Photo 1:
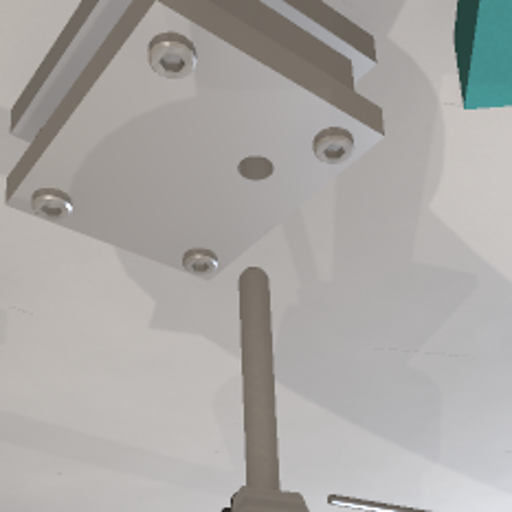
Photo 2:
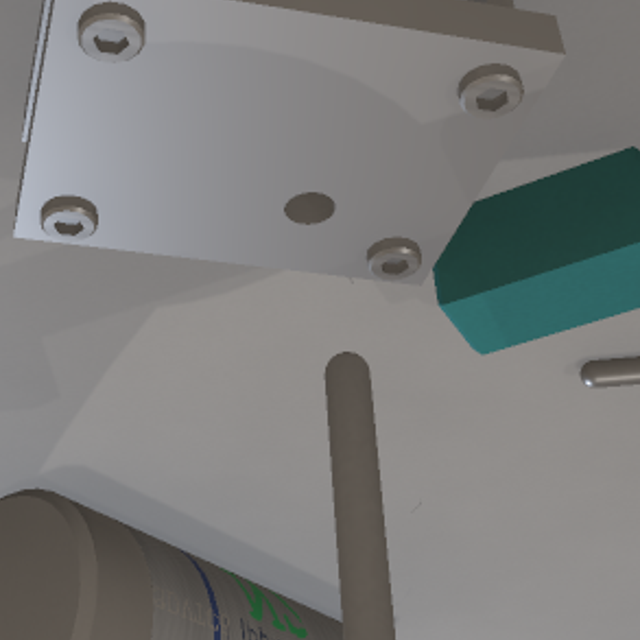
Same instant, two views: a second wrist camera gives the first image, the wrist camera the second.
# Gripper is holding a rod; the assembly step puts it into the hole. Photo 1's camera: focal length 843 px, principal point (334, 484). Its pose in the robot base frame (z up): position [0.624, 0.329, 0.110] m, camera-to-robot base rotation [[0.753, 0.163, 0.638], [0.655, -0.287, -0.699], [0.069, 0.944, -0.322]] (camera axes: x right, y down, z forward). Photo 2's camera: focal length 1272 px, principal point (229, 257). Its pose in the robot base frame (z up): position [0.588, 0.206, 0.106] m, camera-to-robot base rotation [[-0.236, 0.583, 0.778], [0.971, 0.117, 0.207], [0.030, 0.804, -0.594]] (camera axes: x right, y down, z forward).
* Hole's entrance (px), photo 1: (255, 168)
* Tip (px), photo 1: (253, 269)
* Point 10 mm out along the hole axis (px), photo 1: (258, 222)
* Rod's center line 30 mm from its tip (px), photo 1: (262, 462)
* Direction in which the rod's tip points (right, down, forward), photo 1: [-0.07, -0.95, 0.31]
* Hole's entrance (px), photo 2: (309, 208)
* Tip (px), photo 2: (345, 355)
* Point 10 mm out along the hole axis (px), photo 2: (316, 283)
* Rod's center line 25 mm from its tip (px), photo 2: (366, 601)
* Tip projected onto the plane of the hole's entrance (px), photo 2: (330, 196)
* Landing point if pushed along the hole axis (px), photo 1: (248, 156)
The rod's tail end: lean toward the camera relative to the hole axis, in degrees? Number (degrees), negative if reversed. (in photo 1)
-1
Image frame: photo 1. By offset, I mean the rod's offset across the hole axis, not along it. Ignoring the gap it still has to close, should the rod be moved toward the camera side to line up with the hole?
No
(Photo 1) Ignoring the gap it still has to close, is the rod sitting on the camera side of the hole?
Yes
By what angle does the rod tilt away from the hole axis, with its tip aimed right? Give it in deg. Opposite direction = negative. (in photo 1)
0
